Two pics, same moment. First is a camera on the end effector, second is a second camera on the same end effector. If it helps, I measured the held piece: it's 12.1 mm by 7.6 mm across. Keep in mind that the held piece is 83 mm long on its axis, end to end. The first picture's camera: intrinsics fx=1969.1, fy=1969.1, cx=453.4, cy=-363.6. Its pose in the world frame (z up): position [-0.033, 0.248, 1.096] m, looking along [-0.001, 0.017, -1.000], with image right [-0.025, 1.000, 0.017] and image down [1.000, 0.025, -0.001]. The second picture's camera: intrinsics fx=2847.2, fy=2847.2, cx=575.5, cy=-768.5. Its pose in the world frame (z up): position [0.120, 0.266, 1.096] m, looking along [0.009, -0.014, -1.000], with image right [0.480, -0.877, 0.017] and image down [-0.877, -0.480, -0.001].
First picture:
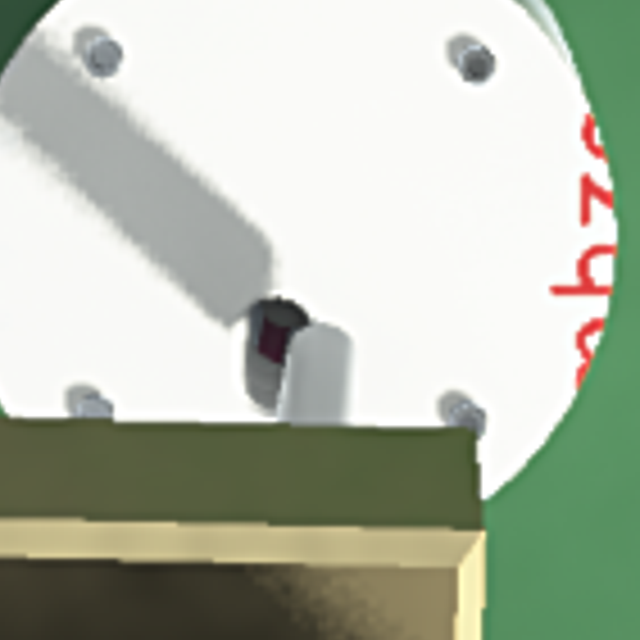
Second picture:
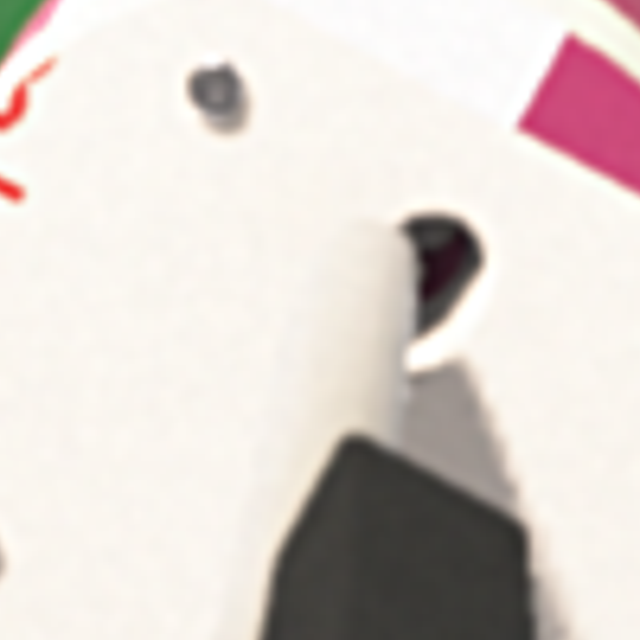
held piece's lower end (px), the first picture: (322, 379)
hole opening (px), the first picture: (275, 355)
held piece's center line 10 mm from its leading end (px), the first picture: (317, 416)
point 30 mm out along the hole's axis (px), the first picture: (252, 470)
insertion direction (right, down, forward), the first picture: [-0.02, 0.00, 1.00]
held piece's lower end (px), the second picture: (351, 296)
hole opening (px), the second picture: (419, 295)
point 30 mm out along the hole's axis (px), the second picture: (402, 467)
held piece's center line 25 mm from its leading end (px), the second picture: (327, 440)
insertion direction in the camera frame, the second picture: [-0.02, 0.00, 1.00]
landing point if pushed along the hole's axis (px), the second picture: (356, 262)
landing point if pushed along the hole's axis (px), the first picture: (325, 355)
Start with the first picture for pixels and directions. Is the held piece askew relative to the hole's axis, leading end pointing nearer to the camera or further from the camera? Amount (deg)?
0°
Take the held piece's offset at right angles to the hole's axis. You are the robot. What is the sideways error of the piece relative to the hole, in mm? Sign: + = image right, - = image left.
+5.3 mm
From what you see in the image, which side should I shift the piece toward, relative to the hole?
The left
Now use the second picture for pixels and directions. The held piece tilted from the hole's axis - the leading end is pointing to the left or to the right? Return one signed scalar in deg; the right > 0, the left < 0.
0
